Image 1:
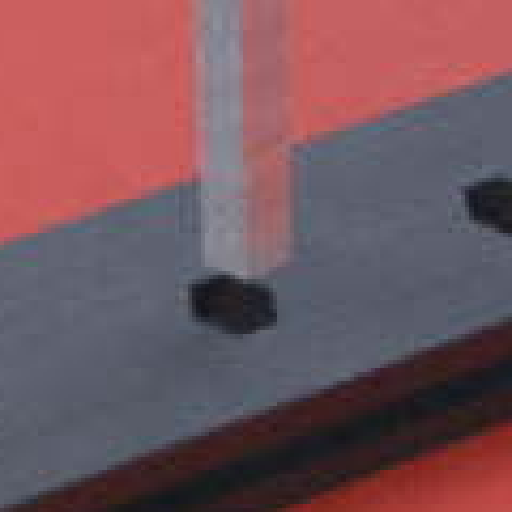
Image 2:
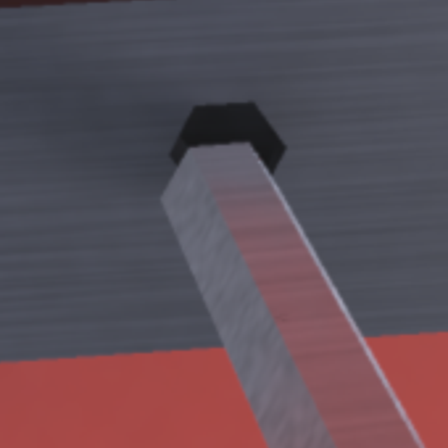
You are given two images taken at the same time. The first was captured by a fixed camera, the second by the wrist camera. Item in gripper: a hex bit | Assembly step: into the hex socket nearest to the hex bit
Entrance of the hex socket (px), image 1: (233, 304)
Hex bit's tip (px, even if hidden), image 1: (245, 247)
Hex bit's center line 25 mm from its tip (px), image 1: (241, 63)
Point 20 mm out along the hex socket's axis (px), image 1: (273, 144)
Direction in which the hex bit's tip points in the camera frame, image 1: [0.19, 0.62, 0.76]
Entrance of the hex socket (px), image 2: (228, 151)
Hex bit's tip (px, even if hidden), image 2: (218, 191)
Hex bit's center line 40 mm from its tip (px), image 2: (334, 423)
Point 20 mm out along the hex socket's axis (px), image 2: (211, 255)
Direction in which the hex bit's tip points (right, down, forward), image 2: [-0.32, -0.27, 0.91]
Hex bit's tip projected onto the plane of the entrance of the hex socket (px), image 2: (223, 158)
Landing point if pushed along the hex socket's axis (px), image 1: (232, 299)
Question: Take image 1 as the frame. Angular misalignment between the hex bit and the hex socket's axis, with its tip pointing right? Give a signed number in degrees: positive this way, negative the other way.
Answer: 9
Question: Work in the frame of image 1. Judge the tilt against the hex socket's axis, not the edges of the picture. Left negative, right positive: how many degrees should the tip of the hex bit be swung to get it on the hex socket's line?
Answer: -9°
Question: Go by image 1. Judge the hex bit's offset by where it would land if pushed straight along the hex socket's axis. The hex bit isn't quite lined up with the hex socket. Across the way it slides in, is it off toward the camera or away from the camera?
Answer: away
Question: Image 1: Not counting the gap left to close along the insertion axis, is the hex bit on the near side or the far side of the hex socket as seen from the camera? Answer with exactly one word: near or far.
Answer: far
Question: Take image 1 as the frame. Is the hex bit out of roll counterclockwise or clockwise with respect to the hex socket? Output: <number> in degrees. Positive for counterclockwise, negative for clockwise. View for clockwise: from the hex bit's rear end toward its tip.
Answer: -4
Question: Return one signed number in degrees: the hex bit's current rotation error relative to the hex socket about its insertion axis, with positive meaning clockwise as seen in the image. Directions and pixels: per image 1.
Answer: 4
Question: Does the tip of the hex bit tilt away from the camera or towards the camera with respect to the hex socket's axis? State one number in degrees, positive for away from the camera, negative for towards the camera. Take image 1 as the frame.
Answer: 10
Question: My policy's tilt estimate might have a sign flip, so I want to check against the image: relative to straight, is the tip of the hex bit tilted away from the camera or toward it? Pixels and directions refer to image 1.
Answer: The tip is tilted away from the camera.
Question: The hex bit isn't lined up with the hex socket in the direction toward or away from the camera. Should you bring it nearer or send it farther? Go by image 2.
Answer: Nearer
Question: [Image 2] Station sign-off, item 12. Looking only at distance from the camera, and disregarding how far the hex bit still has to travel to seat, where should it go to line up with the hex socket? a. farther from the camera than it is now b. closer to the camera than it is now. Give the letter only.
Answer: b
